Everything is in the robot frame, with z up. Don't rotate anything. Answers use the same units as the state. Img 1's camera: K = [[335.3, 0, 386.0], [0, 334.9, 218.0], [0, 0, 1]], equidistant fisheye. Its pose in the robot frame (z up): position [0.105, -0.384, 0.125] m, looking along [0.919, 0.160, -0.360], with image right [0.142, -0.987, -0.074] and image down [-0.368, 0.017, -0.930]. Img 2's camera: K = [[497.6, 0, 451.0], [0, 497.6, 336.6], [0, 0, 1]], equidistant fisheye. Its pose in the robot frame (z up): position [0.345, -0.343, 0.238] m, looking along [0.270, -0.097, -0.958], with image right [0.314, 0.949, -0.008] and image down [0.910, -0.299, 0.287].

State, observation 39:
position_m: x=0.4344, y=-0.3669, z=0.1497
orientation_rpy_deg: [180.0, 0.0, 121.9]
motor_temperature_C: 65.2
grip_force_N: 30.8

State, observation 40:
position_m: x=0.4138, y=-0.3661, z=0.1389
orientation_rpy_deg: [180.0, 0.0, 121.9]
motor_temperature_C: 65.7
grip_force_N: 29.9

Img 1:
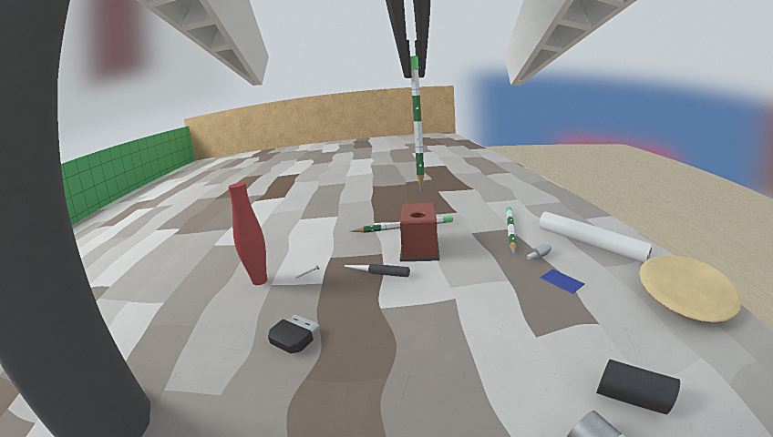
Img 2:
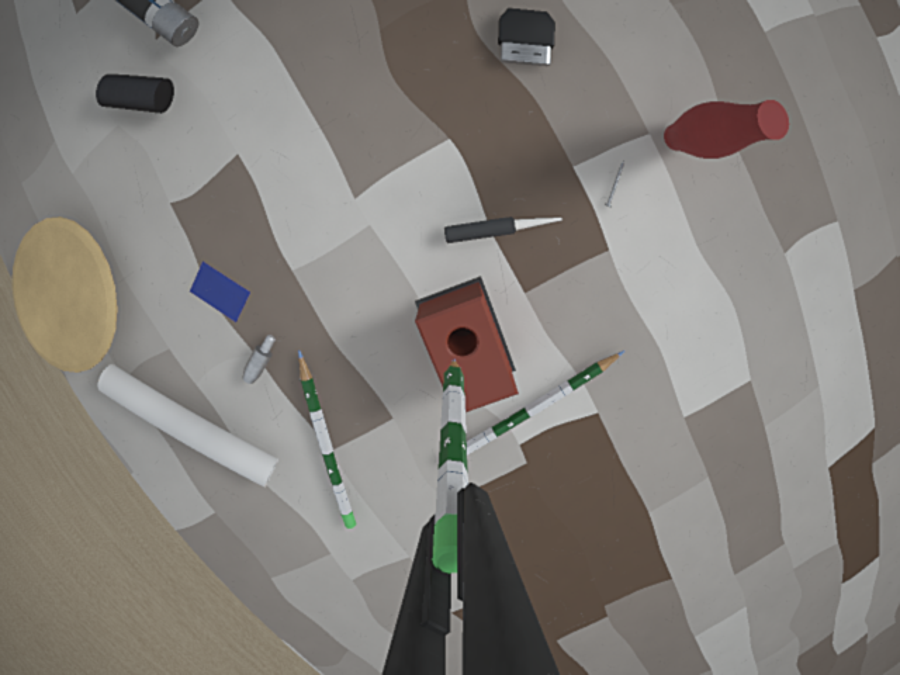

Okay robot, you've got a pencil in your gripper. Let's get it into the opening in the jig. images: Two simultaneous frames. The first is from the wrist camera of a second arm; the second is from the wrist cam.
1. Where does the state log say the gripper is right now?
x=0.4138, y=-0.3661, z=0.1389
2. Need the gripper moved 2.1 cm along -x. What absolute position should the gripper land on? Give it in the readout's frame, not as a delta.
x=0.3928, y=-0.3661, z=0.1389
